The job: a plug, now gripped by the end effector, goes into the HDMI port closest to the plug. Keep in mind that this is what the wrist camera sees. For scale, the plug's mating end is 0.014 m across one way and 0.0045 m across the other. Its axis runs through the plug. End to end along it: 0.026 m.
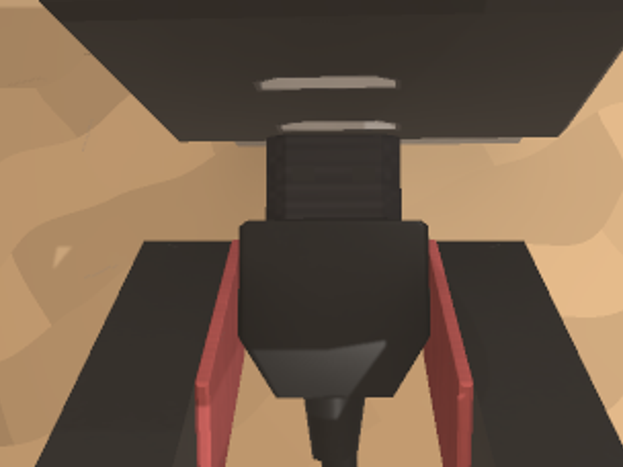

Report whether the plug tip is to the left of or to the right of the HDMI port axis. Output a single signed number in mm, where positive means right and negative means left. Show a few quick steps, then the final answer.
Tip at [333, 136], HDMI port at [326, 82]
Gap along the axis ≈ 6.0 mm
Pushed straight in, it lands at [333, 81]
Its miss has a component of 6.3 px right
Scale that way ≈ 9.41 px/mm
Offset = 6.3 / 9.41 = 0.7 mm
Final answer: 0.7

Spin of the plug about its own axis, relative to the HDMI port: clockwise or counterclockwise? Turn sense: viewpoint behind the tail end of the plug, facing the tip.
clockwise

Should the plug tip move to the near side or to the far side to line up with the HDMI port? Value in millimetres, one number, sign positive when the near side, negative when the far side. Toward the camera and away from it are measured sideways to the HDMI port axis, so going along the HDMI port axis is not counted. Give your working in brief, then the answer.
Tip at [333, 136], HDMI port at [326, 82]
Gap along the axis ≈ 6.0 mm
Pushed straight in, it lands at [333, 81]
Its miss has a component of 1.1 px to the near side
Scale that way ≈ 2.29 px/mm
Offset = 1.1 / 2.29 = 0.5 mm
Final answer: -0.5

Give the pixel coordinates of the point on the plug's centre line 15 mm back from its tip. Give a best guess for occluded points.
[334, 281]

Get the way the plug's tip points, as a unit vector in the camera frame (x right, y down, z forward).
[0.00, -0.98, 0.18]

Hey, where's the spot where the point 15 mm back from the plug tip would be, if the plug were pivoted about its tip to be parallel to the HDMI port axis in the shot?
[333, 281]

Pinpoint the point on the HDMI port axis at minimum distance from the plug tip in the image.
[326, 137]
